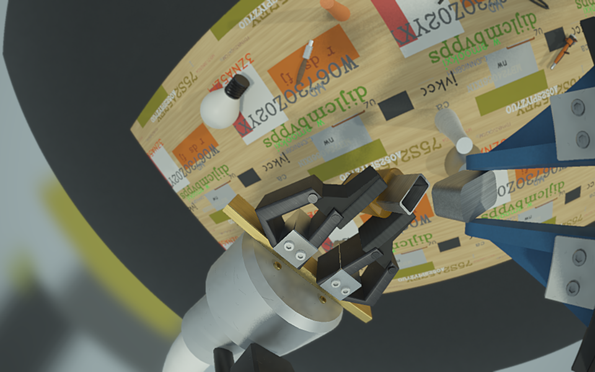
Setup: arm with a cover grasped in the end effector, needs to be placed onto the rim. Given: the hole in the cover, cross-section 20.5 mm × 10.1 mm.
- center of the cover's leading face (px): (452, 192)
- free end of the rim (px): (415, 193)
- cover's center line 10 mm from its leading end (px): (471, 194)
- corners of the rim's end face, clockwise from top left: (420, 172), (431, 184), (409, 216), (398, 203)
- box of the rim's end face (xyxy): [398, 172, 431, 216]
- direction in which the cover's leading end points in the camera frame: [-0.23, -0.06, 0.97]
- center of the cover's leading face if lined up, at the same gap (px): (442, 194)
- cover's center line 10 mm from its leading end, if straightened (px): (470, 193)
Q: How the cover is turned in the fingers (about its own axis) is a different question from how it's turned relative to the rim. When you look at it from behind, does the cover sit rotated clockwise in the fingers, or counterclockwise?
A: counterclockwise
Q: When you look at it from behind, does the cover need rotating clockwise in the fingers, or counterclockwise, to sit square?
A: clockwise
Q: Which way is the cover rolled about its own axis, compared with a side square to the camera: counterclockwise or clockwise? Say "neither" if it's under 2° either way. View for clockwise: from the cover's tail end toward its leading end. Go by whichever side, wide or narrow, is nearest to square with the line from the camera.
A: counterclockwise
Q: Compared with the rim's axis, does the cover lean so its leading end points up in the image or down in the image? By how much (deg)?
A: up, 3°
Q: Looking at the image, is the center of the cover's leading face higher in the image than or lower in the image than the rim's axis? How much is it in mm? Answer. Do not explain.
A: higher, 1.1 mm
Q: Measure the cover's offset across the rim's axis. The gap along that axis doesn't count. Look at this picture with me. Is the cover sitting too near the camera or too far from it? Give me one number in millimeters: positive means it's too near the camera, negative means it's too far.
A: -5.9 mm
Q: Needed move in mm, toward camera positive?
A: 5.9 mm
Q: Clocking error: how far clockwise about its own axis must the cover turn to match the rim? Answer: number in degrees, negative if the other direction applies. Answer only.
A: -31
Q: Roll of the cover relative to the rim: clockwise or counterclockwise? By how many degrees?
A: clockwise, 31°
